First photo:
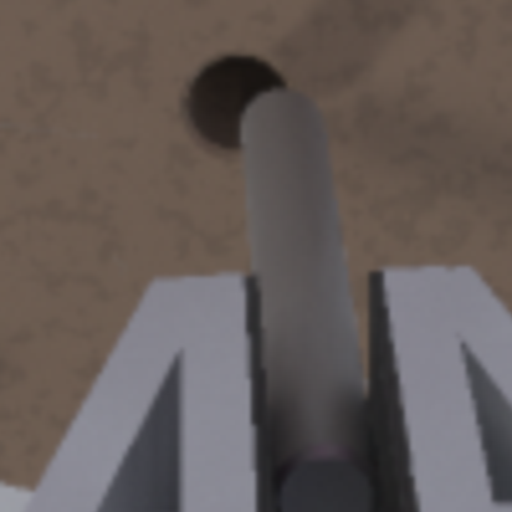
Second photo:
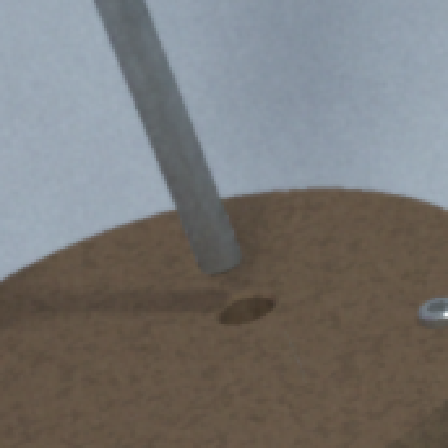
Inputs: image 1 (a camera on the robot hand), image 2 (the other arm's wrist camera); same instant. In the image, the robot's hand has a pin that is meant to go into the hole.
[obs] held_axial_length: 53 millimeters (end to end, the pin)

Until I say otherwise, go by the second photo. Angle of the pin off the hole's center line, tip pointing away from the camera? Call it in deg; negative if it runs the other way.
0.5
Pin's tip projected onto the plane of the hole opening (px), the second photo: (233, 301)
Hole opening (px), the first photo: (239, 106)
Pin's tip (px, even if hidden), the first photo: (282, 126)
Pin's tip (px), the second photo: (222, 265)
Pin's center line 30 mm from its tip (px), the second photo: (135, 42)
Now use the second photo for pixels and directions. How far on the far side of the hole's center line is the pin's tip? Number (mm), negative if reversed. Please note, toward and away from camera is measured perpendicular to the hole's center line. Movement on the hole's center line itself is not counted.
2
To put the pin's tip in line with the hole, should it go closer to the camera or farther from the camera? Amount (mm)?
Closer, 2 mm
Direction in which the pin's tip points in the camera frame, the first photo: [-0.06, -0.35, 0.93]
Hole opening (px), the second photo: (245, 307)
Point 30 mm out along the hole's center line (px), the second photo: (176, 80)
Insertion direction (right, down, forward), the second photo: [0.20, 0.86, 0.47]
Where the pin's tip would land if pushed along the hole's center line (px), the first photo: (279, 95)
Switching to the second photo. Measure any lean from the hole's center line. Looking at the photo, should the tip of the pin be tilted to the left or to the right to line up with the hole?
To the left.
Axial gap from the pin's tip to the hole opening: 5 mm
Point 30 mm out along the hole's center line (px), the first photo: (252, 314)
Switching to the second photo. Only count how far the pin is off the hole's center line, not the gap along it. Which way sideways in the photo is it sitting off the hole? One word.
left
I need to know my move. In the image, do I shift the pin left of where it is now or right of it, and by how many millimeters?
Right of it, 1 mm
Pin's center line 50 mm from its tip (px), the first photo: (322, 473)
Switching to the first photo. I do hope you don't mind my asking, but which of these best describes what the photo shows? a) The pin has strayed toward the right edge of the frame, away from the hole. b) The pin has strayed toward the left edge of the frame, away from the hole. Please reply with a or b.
a
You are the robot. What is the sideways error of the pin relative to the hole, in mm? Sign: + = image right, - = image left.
+3 mm
